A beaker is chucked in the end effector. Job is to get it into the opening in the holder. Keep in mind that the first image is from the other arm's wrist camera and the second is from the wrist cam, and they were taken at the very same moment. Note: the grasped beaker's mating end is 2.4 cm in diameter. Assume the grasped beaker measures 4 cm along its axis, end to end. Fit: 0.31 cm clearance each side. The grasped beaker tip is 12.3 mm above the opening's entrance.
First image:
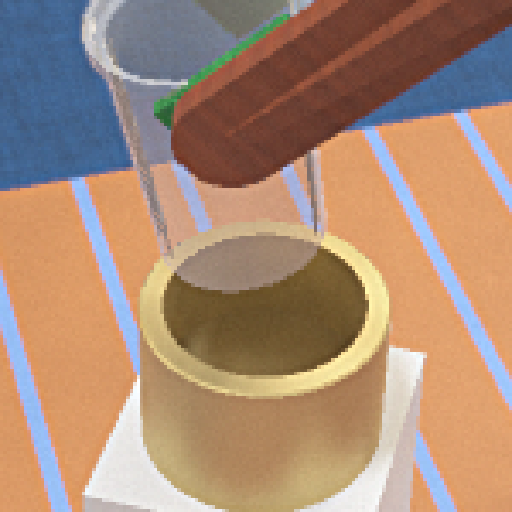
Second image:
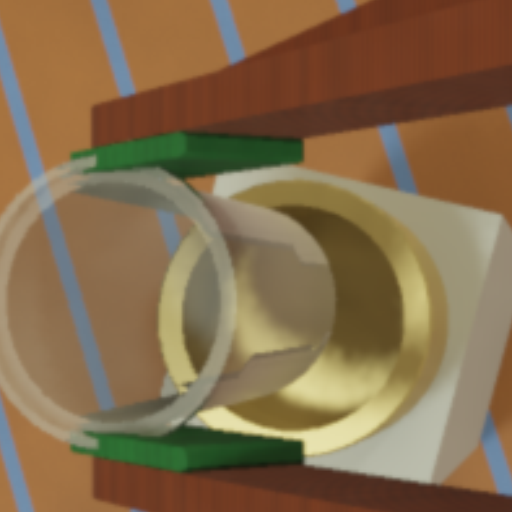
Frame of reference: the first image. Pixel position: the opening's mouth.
[265, 303]

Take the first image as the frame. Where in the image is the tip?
[243, 231]

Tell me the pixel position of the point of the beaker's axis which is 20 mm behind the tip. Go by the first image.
[221, 126]

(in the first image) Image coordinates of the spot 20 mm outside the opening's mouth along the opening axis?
[268, 200]

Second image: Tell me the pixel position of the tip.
[244, 301]

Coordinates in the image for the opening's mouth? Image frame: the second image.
[290, 318]

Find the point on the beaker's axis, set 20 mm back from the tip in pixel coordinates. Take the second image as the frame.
[179, 302]

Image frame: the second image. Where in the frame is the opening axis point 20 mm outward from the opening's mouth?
[259, 316]

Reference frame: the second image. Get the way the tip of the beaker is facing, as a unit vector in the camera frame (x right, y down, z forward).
[0.46, -0.01, 0.89]

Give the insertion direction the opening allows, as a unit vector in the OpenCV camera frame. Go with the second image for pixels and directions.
[0.31, 0.02, 0.95]

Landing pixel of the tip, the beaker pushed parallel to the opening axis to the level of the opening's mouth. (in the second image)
[264, 304]

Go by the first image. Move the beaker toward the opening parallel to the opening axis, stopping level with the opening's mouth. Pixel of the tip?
[242, 293]

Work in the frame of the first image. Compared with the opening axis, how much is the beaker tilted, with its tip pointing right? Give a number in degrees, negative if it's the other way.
9

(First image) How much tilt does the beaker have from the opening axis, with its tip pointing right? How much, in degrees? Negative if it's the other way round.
9

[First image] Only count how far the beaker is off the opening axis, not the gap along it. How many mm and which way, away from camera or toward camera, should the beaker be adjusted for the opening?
2.0 mm toward the camera.

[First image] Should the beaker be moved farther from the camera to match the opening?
No

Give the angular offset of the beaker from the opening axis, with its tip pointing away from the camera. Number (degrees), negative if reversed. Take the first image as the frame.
1

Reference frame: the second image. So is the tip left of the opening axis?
yes

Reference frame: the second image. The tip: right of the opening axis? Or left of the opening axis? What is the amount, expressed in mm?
3.5 mm left

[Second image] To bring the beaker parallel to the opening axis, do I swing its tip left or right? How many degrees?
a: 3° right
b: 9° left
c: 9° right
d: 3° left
b
